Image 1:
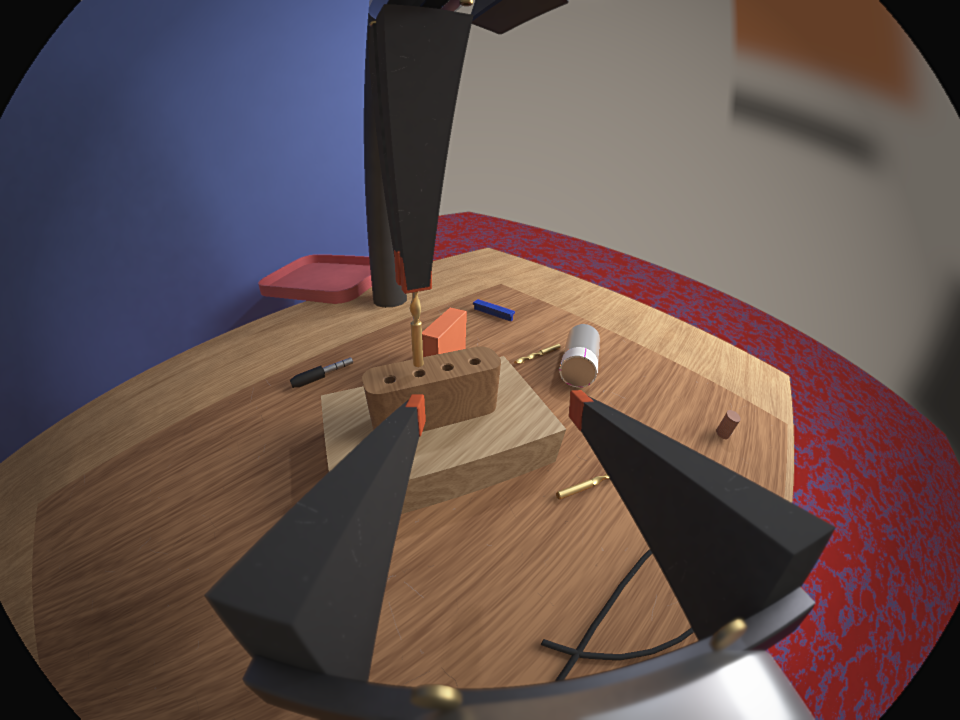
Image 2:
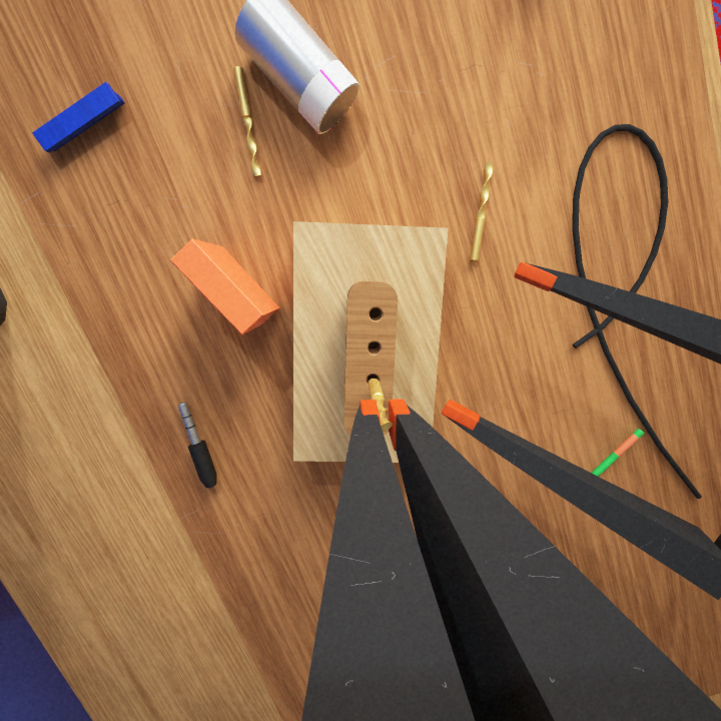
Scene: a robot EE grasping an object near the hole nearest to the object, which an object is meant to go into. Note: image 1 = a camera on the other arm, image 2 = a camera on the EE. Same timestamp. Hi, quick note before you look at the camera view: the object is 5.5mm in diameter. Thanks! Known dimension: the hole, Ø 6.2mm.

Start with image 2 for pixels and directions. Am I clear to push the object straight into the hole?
Yes. It's lined up and straight, so push it straight in.
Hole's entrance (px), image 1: (418, 373)
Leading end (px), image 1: (418, 364)
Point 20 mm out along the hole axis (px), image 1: (416, 341)
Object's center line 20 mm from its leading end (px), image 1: (416, 332)
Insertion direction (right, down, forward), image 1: [-0.05, 0.82, 0.57]
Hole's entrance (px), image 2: (372, 380)
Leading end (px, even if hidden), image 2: (373, 383)
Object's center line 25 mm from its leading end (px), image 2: (377, 398)
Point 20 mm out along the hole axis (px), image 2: (375, 391)
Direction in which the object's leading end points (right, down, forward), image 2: [-0.04, -0.20, 0.98]
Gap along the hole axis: 5.5 mm
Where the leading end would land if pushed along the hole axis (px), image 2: (372, 380)
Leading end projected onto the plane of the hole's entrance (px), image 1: (418, 373)
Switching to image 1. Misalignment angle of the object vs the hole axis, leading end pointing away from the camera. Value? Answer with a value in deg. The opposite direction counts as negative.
0.0
